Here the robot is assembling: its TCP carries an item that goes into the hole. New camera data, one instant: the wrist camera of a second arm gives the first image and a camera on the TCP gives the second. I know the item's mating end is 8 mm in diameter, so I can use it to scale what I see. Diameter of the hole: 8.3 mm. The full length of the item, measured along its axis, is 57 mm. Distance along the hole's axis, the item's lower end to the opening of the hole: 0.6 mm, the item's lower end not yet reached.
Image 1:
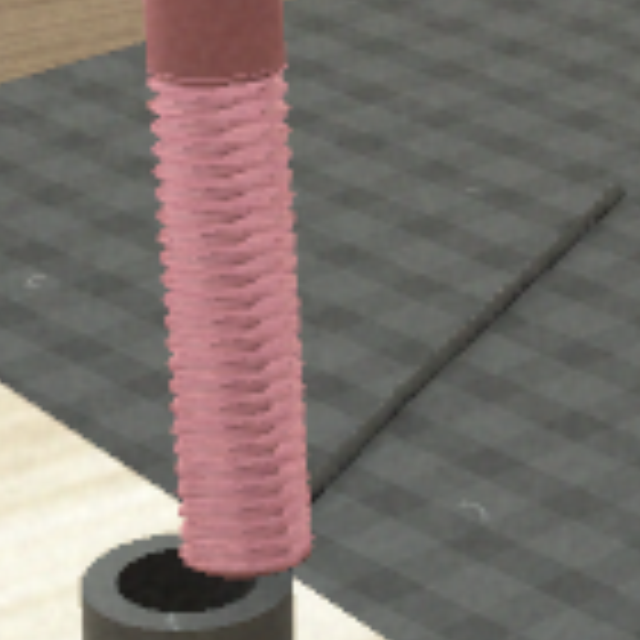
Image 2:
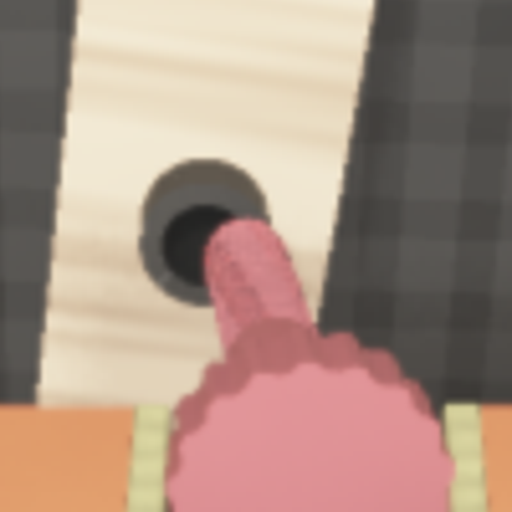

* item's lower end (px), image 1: [247, 555]
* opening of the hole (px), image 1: [186, 579]
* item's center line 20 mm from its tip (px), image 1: [226, 228]
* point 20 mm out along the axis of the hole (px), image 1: [172, 264]
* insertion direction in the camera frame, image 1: [0.00, 0.89, 0.45]
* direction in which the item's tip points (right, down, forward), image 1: [0.03, 0.94, 0.35]
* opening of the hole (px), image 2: [205, 246]
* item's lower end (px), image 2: [246, 258]
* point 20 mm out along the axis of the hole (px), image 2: [206, 334]
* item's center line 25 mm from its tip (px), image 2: [270, 344]
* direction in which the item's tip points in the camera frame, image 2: [-0.11, -0.38, 0.92]
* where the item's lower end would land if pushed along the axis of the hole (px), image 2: [246, 256]
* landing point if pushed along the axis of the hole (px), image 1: [247, 563]
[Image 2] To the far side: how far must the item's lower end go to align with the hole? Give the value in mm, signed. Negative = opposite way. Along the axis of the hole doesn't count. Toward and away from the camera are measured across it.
-1.1
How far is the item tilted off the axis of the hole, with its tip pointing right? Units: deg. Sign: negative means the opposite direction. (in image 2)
-3
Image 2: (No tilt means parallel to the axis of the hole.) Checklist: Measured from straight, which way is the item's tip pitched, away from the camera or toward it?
The tip is pitched 6° away from the camera.
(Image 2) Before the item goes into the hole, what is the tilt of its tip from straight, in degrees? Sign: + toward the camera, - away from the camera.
-6°
